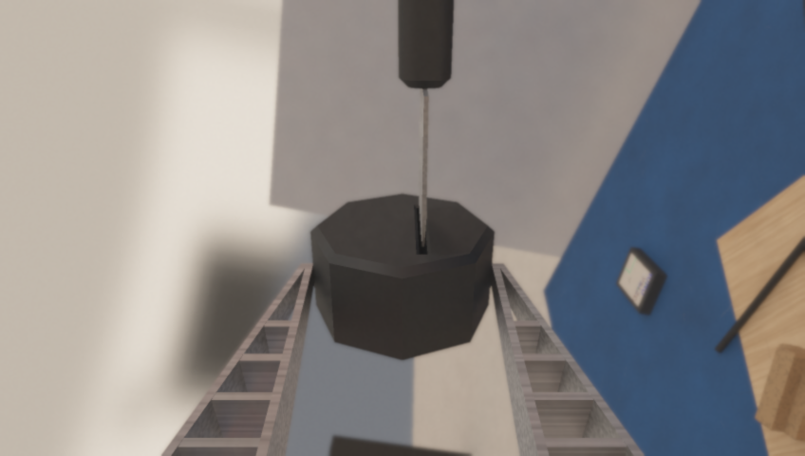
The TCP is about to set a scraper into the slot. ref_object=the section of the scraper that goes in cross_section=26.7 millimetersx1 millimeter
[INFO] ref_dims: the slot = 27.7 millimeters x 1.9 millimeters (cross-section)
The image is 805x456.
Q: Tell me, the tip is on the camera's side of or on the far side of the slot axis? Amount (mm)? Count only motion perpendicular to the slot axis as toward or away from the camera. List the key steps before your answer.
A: Tip at (421, 225), slot at (421, 227)
Gap along the axis ≈ 1.3 mm
Pushed straight in, it lands at (421, 230)
Its miss has a component of 3.6 px towards the camera
Scale that way ≈ 1.72 px/mm
Offset = 3.6 / 1.72 = 2.1 mm
Final answer: Camera's side, 2.1 mm
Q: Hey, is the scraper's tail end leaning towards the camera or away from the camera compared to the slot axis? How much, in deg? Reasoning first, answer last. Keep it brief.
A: If it were straight, the scraper would be seen about 65° from end-on
It's seen about 65° from end-on
Its tail end leans 65 - 65 = 0°
Final answer: 0 degrees
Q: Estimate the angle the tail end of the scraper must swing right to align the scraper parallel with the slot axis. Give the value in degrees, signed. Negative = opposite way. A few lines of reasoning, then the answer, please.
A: Tip at (421, 225)
30 mm back along its center line: (423, 104)
If it were straight, that would be at (423, 104)
The difference has a component of 0.0 px right
At about 4.46 px/mm, that's 0.0 / 4.46 = 0.0 mm
Its tail end leans asin(0.0 / 30) = 0° that way
Final answer: 0
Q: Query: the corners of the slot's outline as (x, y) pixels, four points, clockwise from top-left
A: (416, 205), (423, 205), (427, 252), (419, 252)
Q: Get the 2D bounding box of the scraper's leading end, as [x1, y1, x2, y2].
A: [419, 208, 424, 245]
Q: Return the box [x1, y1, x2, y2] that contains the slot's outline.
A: [416, 205, 427, 252]
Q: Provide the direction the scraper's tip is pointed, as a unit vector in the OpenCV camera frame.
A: [0.00, 0.90, 0.43]
